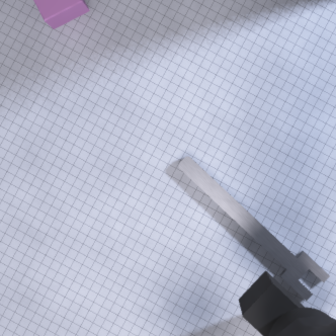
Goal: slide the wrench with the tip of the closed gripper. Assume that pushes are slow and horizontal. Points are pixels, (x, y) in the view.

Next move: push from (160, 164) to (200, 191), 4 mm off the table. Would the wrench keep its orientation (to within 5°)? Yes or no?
Yes
